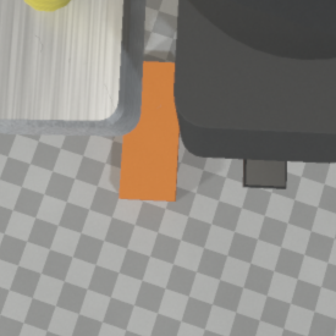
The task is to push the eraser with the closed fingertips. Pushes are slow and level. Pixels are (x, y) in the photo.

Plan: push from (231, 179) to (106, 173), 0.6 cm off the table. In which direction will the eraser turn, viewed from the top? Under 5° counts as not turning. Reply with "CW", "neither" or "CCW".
CW

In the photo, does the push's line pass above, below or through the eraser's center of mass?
Below it

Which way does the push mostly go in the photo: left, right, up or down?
left
